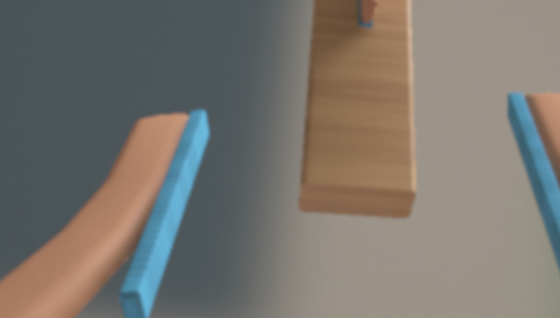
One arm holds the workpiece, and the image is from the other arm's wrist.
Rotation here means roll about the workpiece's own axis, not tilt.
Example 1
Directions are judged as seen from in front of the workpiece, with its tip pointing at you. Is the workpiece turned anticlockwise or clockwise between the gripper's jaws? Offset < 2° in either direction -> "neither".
anticlockwise
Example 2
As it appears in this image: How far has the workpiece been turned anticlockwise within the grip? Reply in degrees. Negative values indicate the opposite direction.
5
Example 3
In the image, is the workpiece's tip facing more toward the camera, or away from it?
toward
